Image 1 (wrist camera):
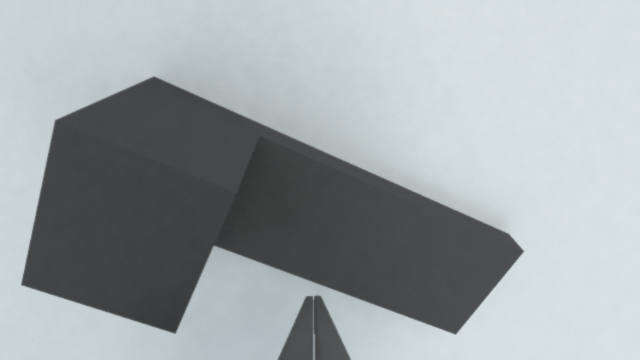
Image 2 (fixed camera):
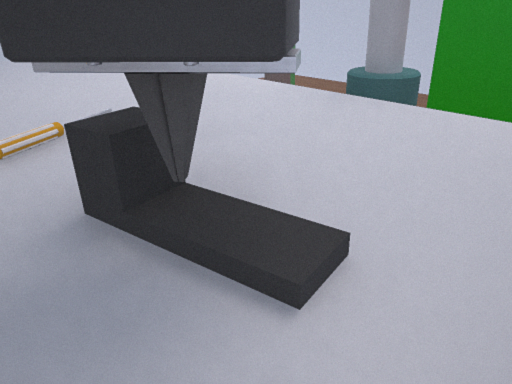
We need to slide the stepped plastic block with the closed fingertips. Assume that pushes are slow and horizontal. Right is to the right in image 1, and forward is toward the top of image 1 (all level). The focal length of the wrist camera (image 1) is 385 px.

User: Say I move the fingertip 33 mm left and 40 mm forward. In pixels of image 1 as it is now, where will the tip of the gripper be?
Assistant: (181, 180)

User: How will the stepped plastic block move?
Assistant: It slides along with almost no turn.

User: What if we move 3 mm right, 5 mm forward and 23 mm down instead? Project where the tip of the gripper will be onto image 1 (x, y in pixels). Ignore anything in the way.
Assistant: (321, 244)

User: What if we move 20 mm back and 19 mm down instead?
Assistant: (313, 310)
